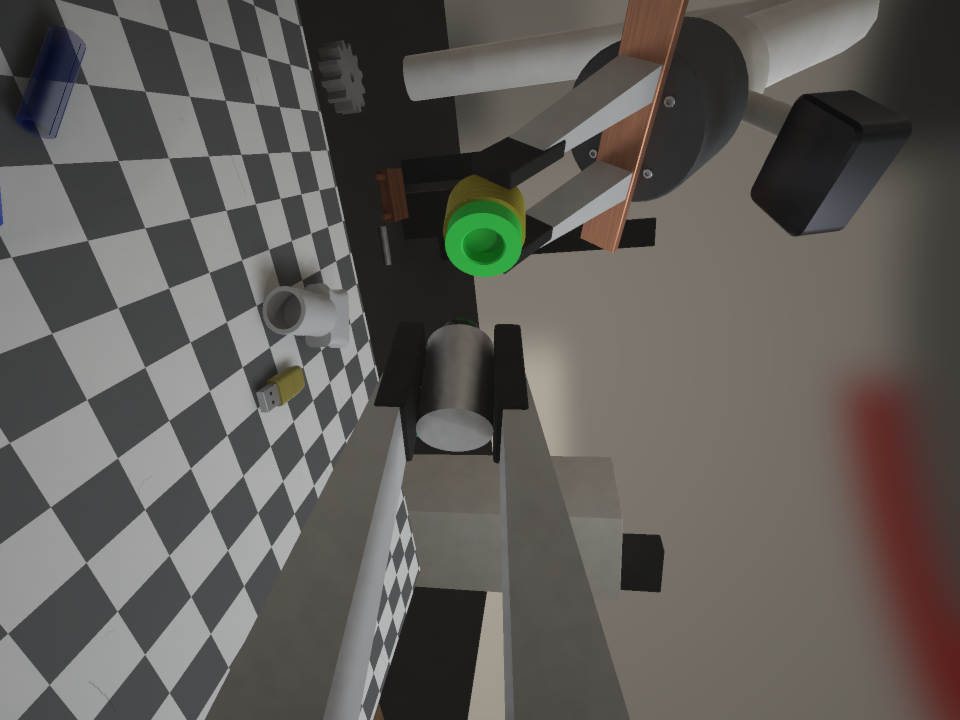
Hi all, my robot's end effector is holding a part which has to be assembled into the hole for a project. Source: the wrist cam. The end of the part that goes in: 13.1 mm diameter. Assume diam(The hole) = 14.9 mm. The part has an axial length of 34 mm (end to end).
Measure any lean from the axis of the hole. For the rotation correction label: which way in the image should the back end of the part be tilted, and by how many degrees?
Left, 2°
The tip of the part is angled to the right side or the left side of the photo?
It is angled to the left side.
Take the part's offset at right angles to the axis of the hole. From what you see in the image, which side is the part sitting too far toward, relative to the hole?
The left
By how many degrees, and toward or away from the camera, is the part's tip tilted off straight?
2 degrees, away from the camera.
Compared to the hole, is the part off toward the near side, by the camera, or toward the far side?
Toward the near side, 0.7 mm.
